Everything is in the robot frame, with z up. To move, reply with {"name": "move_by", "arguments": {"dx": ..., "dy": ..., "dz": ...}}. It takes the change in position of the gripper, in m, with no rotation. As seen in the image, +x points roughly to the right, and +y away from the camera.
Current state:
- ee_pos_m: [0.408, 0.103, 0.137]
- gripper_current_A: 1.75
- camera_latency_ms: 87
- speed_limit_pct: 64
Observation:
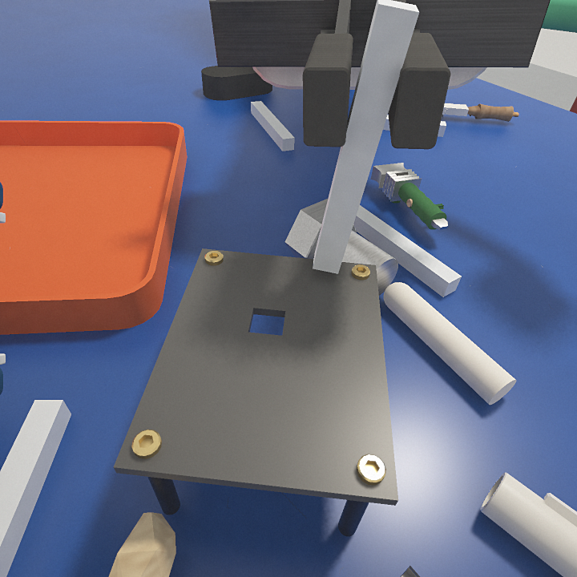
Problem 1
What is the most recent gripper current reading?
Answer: 1.75 A
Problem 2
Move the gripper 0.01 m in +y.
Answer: {"name": "move_by", "arguments": {"dx": 0.000, "dy": 0.010, "dz": 0.000}}
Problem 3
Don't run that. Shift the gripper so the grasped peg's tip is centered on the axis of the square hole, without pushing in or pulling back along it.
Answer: {"name": "move_by", "arguments": {"dx": -0.016, "dy": -0.026, "dz": 0.000}}
